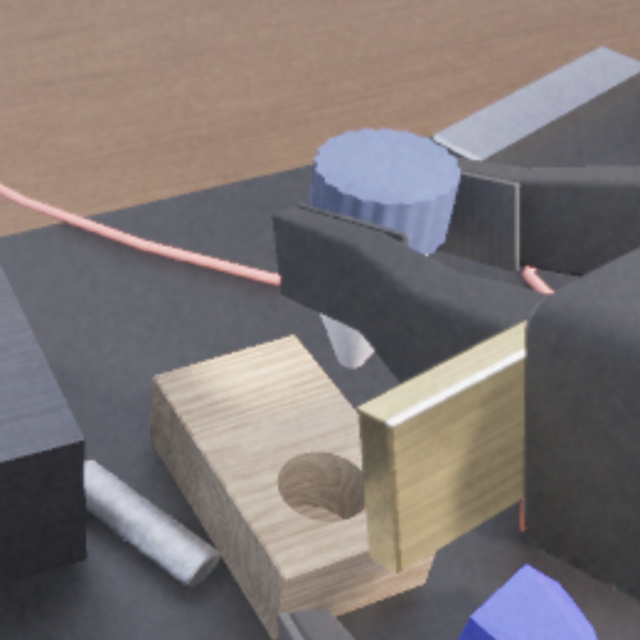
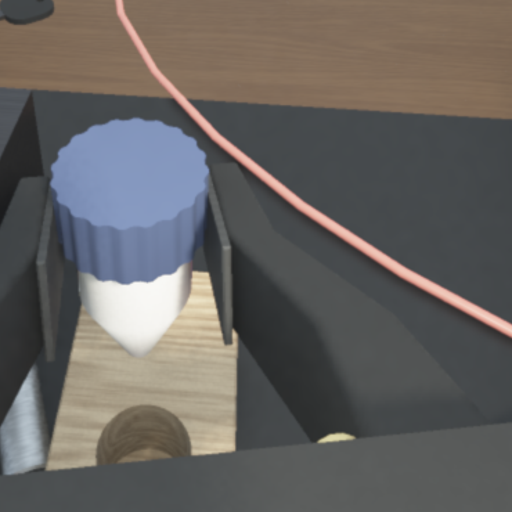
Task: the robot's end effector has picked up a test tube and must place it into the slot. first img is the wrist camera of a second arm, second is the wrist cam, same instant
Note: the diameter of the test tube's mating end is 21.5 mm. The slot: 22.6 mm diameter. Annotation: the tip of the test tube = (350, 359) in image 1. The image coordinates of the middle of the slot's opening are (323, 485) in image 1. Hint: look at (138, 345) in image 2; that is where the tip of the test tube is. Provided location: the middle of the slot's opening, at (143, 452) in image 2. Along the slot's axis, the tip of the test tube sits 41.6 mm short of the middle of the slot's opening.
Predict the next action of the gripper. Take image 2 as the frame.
It's lined up and straight, so slide it straight in.
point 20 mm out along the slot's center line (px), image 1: (335, 429)
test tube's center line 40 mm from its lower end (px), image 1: (379, 203)
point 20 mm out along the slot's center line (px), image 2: (141, 405)
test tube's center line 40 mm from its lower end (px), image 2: (131, 204)
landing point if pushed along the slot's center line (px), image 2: (144, 450)
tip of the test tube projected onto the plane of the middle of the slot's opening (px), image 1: (323, 484)
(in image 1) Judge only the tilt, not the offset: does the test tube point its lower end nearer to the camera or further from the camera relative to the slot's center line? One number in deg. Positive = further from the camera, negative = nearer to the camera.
-1
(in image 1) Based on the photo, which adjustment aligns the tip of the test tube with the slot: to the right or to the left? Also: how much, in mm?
0 mm
